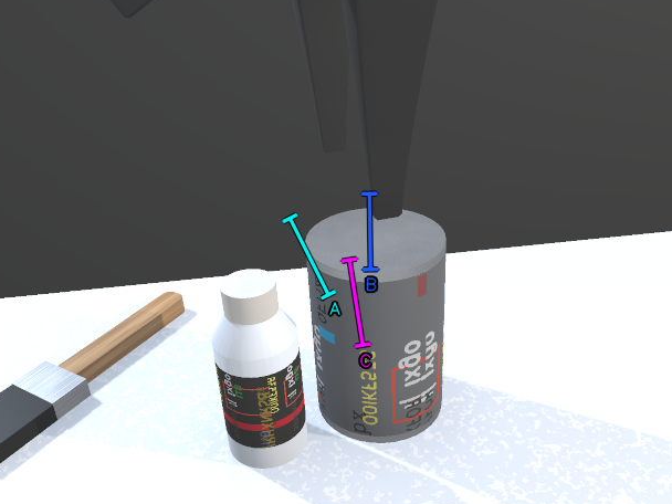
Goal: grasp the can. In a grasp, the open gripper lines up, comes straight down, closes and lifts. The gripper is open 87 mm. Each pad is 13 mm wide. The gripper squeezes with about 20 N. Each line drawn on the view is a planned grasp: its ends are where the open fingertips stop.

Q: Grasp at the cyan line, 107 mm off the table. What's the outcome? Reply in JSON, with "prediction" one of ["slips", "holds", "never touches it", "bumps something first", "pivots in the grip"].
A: {"prediction": "slips"}
